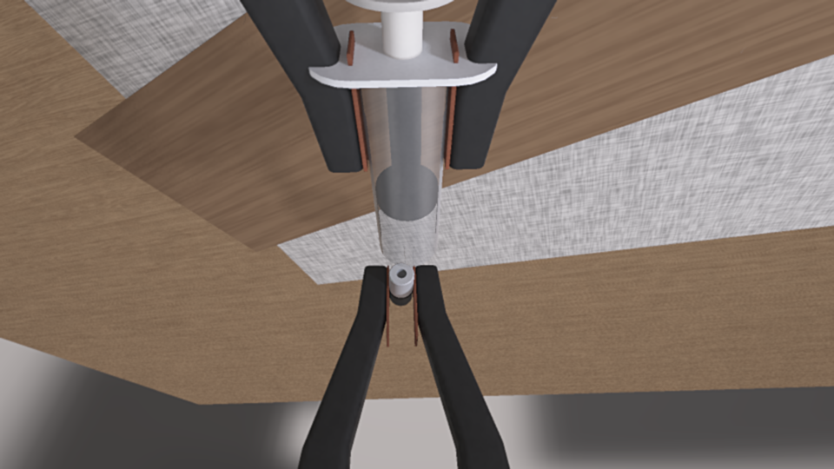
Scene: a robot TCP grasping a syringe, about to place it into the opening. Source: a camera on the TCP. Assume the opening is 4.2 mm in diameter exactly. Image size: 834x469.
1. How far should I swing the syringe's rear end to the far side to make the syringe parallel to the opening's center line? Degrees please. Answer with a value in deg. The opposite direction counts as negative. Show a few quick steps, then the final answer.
If it were straight, the syringe would be seen about 27° from end-on
It's seen about 32° from end-on
Its rear end leans 32 - 27 = 5° to the far side, so its tip points to the near side
=> -5
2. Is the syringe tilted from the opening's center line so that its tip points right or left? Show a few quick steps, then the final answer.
Tip at [409, 263]
50 mm back along its center line: [406, 173]
If it were straight, that would be at [414, 183]
The difference has a component of 8.7 px left
At about 3.47 px/mm, that's 8.7 / 3.47 = 2.5 mm
Its rear end leans asin(2.5 / 50) = 3° that way, so its tip points right
=> right
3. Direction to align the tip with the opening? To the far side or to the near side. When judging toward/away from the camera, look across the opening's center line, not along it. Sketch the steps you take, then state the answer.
Tip at [409, 263], opening at [401, 273]
Gap along the axis ≈ 6.9 mm
Pushed straight in, it lands at [408, 271]
Its miss has a component of 2.2 px to the far side
Scale that way ≈ 2.23 px/mm
Offset = 2.2 / 2.23 = 1.0 mm
=> near side
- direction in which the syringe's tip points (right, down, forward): [0.00, 0.59, 0.81]
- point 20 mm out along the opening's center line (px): [402, 249]
